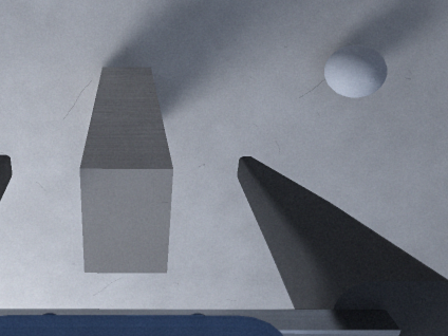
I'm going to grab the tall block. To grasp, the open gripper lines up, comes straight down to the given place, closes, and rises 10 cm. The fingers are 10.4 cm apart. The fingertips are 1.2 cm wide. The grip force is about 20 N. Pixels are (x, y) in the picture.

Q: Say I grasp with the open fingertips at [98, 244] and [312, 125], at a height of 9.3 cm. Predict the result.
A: A finger catches its edge, and pushes it aside.
